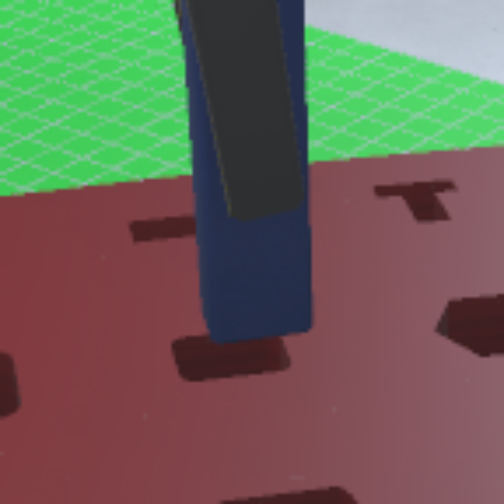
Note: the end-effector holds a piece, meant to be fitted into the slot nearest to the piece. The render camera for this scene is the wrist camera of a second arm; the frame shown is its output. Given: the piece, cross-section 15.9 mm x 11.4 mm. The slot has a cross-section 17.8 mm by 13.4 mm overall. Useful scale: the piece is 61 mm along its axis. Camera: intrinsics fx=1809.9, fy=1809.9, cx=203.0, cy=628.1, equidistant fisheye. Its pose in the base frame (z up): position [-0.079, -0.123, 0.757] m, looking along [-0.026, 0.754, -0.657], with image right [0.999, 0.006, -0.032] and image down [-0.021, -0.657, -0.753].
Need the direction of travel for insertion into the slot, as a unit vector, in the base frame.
[0.00, 0.00, -1.00]
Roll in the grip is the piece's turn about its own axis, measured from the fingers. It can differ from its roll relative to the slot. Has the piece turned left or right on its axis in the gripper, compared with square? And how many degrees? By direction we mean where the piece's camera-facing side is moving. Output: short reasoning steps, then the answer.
Across its leading end, its midline runs from (211, 328) to (301, 316)
Square in the fingers, that would run from (211, 328) to (301, 316)
So it's rolled about 0°
Answer: 0 degrees
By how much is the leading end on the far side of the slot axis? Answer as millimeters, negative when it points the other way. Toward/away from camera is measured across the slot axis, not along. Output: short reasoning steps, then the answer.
Leading end at (256, 322), slot at (230, 354)
Gap along the axis ≈ 7.9 mm
Pushed straight in, it lands at (257, 365)
Its miss has a component of 11.6 px to the near side
Scale that way ≈ 3.41 px/mm
Offset = 11.6 / 3.41 = 3.4 mm
Answer: -3.4
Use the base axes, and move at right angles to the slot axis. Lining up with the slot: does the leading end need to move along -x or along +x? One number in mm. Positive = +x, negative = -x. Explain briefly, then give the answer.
Move right ≈ -4.2 mm, along [1.00, 0.00, 0.00]
Move to the far side ≈ 3.4 mm, along [0.00, 1.00, 0.00]
x: -4.2 × 1.0 + 3.4 × 0.0 = -4.2 mm
Answer: -4.2
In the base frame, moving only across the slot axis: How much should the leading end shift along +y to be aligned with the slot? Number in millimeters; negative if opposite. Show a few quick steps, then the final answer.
Move right ≈ -4.2 mm, along [1.00, 0.00, 0.00]
Move to the far side ≈ 3.4 mm, along [0.00, 1.00, 0.00]
y: -4.2 × 0.0 + 3.4 × 1.0 = 3.4 mm
Answer: +3.4
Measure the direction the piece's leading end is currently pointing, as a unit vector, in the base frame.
[0.02, 0.01, -1.00]
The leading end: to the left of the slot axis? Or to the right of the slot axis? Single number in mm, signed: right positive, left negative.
+4.2
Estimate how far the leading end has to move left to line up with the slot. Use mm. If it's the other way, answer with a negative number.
+4.2
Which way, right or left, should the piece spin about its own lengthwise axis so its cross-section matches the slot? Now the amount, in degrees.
0 degrees
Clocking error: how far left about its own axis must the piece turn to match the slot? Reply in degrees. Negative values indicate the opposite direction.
0
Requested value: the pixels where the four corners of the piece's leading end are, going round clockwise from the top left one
(206, 312), (294, 300), (308, 332), (217, 344)
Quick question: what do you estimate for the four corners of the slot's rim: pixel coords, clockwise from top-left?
(168, 338), (277, 326), (294, 369), (181, 383)
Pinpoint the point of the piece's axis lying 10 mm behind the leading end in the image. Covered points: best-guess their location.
(254, 266)
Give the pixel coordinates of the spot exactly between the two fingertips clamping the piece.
(257, 186)
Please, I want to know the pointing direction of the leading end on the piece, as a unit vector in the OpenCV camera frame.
[0.06, 0.75, 0.66]
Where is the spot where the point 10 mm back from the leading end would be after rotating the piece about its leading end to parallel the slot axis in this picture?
(255, 266)
